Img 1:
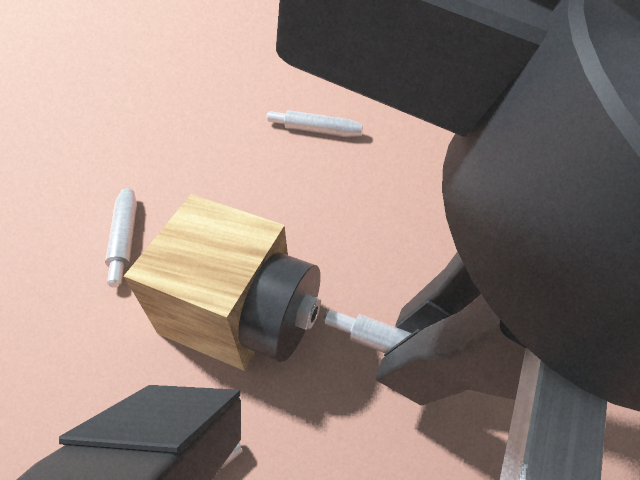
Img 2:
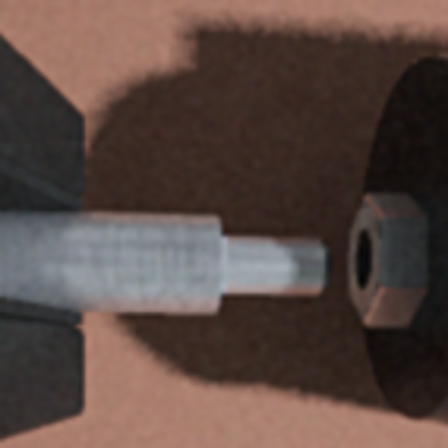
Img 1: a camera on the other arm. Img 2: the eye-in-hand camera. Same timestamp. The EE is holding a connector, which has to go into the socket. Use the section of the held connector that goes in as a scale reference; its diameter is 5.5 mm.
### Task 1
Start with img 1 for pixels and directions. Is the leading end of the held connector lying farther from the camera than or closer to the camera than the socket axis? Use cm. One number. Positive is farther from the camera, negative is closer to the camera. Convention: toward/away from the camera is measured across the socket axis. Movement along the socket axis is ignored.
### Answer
0.0
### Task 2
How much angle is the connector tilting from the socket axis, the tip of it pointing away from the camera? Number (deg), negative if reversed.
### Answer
0
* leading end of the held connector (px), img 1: [325, 315]
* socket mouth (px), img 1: [314, 314]
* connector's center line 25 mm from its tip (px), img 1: [393, 341]
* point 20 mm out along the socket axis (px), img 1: [367, 334]
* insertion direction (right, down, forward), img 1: [-0.92, -0.30, 0.26]
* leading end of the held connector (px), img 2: [325, 267]
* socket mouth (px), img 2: [363, 259]
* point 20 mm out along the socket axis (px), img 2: [162, 255]
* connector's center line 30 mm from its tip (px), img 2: [12, 260]
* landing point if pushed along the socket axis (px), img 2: [364, 267]
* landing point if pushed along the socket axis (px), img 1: [315, 312]
